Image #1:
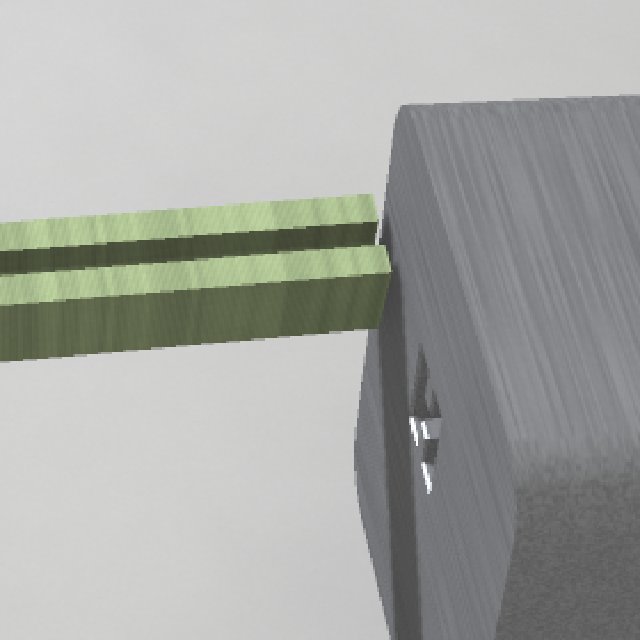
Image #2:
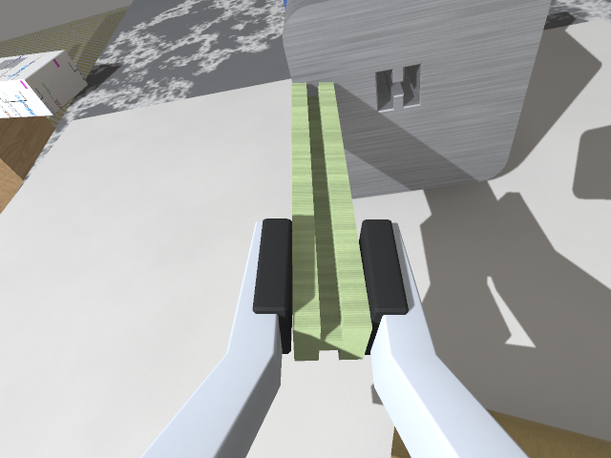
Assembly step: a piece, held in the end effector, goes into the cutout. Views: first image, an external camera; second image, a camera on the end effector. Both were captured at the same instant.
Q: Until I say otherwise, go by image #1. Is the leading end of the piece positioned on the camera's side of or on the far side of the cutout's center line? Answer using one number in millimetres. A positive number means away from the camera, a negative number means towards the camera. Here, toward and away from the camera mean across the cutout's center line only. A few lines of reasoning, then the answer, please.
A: Image #1: tip at (375, 261), cutout at (425, 417)
Image #2: tip at (312, 101), cutout at (398, 89)
Let g be the gap along the axis, d the offset away from image #1's camera, and s the offset downward in image #1
s ≈ -22.5 mm
In image #1 it looks 5.7 mm out along the axis: 0.98 g + 0.21 d + 0.01 s = 5.7
In image #2 it looks -28.4 mm across the axis (right is positive): -0.87 d + 0.5 s = -28.4
Solving: g = 1.8 mm, d = 19.7 mm
Answer: +19.7

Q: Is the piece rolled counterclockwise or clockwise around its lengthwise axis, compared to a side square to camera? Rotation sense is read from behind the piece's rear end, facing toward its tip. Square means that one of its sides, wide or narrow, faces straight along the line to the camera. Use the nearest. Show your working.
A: Across its tip, its midline runs from (366, 223) to (385, 300)
Square to the camera, that would run from (371, 213) to (379, 309)
So it's rolled about 35° counterclockwise
Answer: counterclockwise

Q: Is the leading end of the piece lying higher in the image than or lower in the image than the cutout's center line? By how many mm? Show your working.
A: Tip at (375, 261), cutout at (425, 417)
Gap along the axis ≈ 1.7 mm
Pushed straight in, it lands at (387, 261)
Its miss has a component of 158.8 px up in the image
Scale that way ≈ 7.05 px/mm
Offset = 158.8 / 7.05 = 22.5 mm
Answer: higher, 22.5 mm

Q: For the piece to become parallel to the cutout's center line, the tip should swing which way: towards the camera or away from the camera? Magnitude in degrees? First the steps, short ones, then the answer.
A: If it were straight, the piece would be seen about 79° from end-on
It's seen about 77° from end-on
Its rear end leans 79 - 77 = 2° towards the camera, so its tip points away from the camera
Answer: towards, 2°

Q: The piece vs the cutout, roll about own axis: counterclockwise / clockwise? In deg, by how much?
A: clockwise, 11°

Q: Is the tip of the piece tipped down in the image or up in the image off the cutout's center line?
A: up

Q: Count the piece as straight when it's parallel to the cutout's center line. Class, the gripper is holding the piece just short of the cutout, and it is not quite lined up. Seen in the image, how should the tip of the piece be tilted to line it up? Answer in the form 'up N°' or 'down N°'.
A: down 2°
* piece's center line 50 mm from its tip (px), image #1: (33, 290)
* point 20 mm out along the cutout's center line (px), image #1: (283, 427)
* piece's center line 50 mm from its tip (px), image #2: (319, 202)
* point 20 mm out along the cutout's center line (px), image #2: (408, 122)
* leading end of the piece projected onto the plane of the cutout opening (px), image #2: (312, 99)
